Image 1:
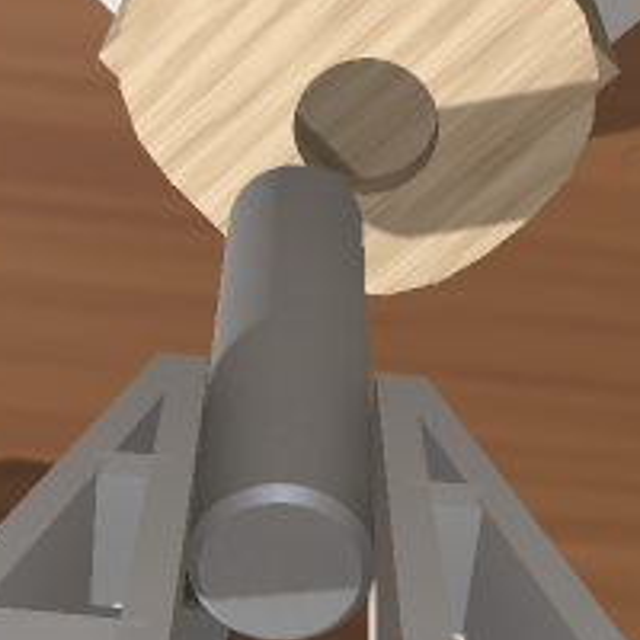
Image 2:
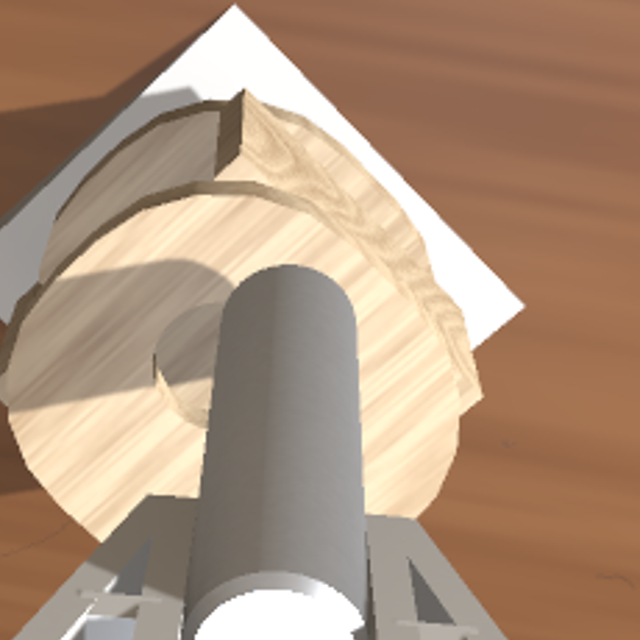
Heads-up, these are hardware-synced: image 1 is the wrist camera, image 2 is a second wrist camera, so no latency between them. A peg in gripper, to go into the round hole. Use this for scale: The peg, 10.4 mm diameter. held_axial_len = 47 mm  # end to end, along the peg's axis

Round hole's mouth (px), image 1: [365, 127]
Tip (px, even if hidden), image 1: [295, 223]
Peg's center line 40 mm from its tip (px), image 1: [283, 501]
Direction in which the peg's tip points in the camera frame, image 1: [0.05, -0.45, 0.89]
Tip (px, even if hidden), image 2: [288, 324]
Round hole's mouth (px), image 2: [222, 367]
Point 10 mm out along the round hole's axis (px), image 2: [219, 421]
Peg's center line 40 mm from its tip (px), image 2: [277, 593]
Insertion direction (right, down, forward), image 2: [0.03, -0.45, 0.89]
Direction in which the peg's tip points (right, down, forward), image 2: [0.05, -0.45, 0.89]
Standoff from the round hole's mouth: 5.3 mm
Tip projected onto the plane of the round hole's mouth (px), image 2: [288, 298]
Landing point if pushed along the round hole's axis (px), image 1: [298, 196]

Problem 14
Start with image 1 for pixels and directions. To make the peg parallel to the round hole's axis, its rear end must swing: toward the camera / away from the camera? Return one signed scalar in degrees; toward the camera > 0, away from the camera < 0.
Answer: 0

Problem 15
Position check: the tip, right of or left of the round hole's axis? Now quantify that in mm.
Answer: Left, 5.0 mm

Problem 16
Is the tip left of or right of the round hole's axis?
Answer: Left

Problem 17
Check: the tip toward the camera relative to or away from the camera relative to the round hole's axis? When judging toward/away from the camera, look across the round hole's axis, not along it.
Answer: Away

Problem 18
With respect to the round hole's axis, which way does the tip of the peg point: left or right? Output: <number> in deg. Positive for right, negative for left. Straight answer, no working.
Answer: -1

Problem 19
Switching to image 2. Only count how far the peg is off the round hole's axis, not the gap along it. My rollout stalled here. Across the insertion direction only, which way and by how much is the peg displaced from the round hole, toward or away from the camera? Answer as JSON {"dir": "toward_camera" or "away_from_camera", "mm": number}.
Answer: {"dir": "toward_camera", "mm": 6.2}

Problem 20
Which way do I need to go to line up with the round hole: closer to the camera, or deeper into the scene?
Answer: Deeper into the scene.
